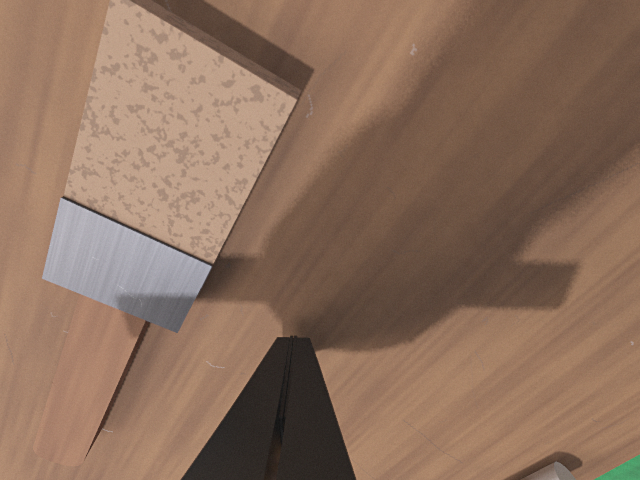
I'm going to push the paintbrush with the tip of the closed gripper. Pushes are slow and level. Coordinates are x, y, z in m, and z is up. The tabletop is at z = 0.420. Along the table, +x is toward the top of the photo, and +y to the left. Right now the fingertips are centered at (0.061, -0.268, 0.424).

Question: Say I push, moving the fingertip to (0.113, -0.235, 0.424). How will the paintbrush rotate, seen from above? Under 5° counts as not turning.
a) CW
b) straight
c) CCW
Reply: c

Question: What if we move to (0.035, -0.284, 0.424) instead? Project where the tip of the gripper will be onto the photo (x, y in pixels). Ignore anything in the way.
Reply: (340, 404)
